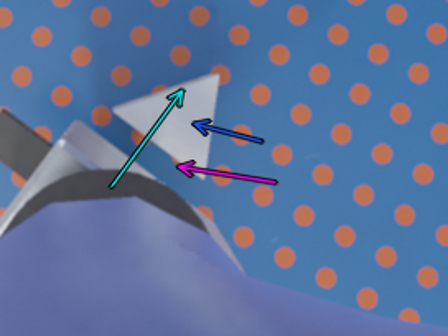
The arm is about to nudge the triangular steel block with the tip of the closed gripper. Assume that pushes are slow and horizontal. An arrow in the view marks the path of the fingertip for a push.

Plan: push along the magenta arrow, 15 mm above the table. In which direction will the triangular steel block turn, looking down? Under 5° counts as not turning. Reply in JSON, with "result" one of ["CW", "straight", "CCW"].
{"result": "CW"}

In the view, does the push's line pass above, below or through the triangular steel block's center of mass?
Below it

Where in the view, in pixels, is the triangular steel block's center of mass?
[176, 119]

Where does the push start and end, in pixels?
From [275, 182] to [179, 166]
